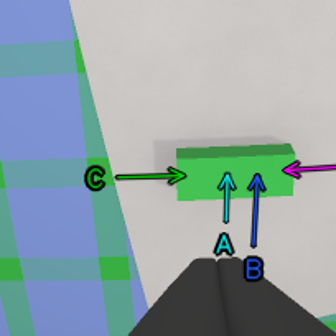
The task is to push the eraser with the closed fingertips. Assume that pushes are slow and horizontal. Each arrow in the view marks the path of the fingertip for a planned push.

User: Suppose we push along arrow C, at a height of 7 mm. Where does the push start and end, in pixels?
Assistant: From [117, 177] to [183, 175]

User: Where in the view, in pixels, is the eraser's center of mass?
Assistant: [234, 172]

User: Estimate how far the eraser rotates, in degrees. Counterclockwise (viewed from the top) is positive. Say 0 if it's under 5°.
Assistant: 0
